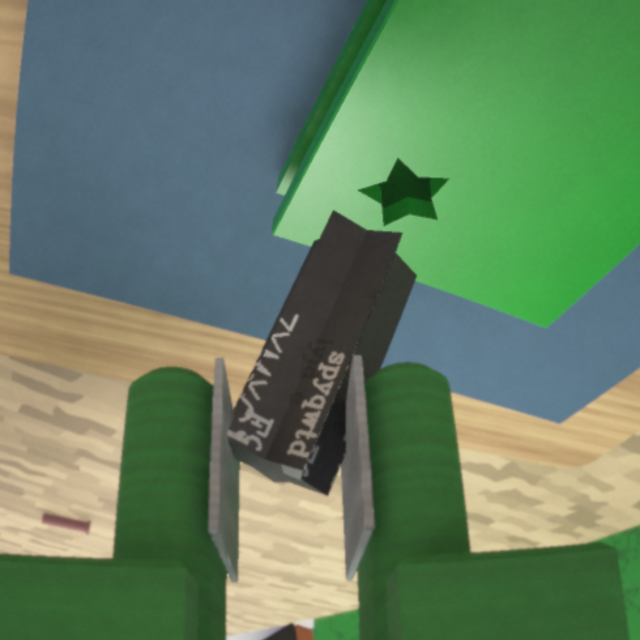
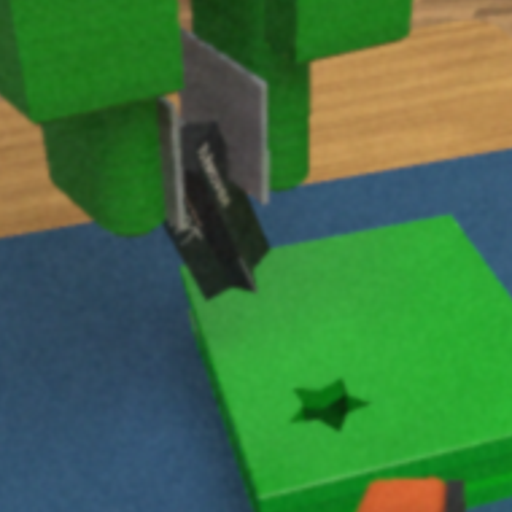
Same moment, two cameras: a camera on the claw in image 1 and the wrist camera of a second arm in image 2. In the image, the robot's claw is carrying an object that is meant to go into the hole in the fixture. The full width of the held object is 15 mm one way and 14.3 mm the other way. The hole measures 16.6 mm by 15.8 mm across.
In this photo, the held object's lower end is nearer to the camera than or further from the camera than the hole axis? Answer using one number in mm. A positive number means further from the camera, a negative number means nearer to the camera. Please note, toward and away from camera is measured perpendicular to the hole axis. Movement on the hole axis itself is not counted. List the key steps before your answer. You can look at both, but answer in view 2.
View 2: tip at (230, 267), hole at (327, 404)
View 1: tip at (365, 247), hole at (405, 195)
Let g be the gap along the axis, d the offset away from view 2's camera, and s the offset to the right in view 2
s ≈ -14.5 mm
In view 2 it looks 25.5 mm out along the axis: 0.76 g + 0.65 d + 0.03 s = 25.5
In view 1 it looks 6.6 mm out along the axis: 0.66 g - 0.56 d + 0.5 s = 6.6
Solving: g = 27.5 mm, d = 7.7 mm
=> +7.7

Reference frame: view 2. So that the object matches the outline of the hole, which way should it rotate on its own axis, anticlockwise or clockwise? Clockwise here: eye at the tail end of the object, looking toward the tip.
clockwise

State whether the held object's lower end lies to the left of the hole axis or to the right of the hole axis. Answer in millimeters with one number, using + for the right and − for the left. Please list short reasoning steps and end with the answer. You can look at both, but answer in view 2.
Tip at (230, 267), hole at (327, 404)
Gap along the axis ≈ 27.6 mm
Pushed straight in, it lands at (249, 387)
Its miss has a component of 75.1 px to the left
Scale that way ≈ 5.18 px/mm
Offset = 75.1 / 5.18 = 14.5 mm
=> -14.5

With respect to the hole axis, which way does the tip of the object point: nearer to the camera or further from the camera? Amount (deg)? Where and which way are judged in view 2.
21 deg further

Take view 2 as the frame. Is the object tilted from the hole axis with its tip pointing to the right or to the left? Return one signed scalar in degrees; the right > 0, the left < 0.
+10

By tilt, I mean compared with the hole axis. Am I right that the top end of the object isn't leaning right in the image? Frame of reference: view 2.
Yes
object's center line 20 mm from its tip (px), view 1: (308, 378)
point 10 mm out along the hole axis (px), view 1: (408, 234)
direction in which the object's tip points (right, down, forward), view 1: [0.40, -0.87, 0.28]
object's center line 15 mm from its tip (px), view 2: (204, 214)
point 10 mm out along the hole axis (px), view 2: (323, 363)
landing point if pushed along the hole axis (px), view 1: (363, 127)
